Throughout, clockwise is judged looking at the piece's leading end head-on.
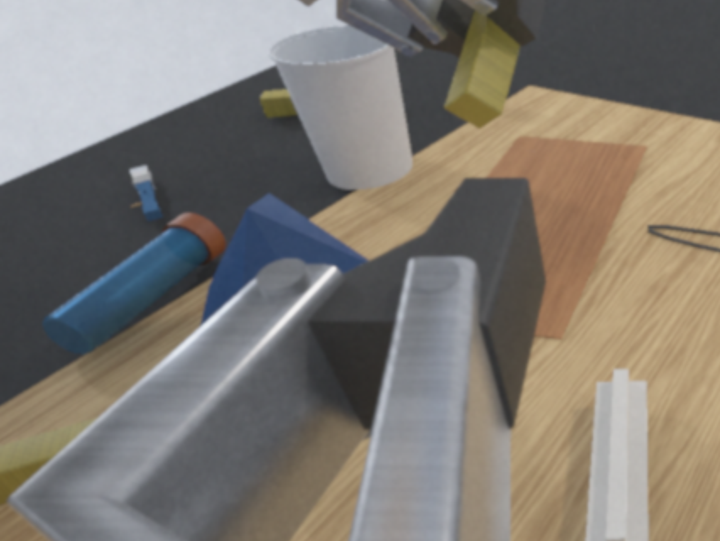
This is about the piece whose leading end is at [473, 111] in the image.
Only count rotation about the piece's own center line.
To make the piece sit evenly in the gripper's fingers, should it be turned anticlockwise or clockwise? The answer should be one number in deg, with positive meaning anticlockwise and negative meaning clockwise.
-8
